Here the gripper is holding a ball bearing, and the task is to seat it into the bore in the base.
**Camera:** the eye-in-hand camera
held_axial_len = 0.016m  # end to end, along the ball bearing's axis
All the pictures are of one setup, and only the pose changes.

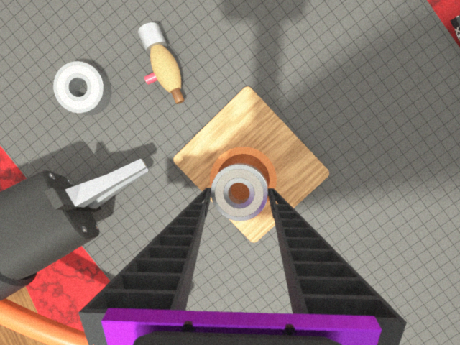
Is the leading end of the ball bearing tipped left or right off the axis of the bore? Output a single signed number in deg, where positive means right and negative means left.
7
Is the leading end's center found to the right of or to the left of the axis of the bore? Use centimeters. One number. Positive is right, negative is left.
-0.17
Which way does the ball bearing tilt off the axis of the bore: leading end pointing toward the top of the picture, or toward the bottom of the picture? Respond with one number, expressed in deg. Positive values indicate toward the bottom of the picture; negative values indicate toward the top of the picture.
-1
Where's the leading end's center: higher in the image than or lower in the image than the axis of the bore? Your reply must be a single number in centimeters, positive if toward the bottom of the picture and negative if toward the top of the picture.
0.71
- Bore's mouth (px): (243, 180)
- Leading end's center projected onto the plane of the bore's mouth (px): (241, 188)

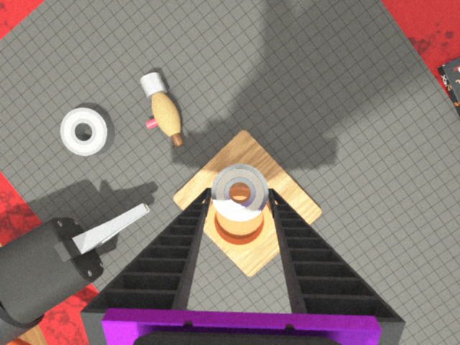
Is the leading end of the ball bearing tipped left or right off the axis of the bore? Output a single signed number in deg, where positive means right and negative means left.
1
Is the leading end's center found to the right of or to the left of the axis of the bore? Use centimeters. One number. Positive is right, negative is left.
0.07
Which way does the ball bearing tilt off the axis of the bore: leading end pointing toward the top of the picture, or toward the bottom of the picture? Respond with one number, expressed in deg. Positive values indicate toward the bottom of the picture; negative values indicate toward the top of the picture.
0
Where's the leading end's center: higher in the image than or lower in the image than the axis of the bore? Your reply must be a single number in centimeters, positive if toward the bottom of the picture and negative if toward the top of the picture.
-3.09
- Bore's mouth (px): (239, 220)
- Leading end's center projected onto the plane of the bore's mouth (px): (239, 187)

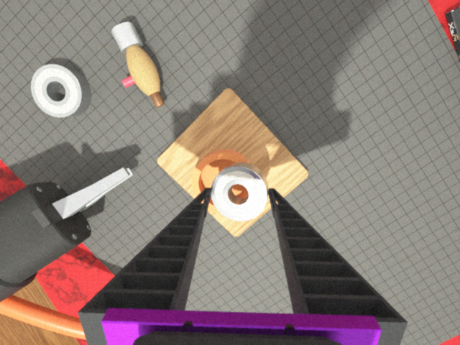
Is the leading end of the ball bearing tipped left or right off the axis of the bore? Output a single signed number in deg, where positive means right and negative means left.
11
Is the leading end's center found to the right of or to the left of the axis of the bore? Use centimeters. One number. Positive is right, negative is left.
1.60
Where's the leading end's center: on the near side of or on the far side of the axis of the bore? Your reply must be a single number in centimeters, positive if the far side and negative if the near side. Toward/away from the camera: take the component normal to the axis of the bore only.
-0.27
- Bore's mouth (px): (223, 184)
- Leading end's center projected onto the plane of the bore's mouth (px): (241, 182)
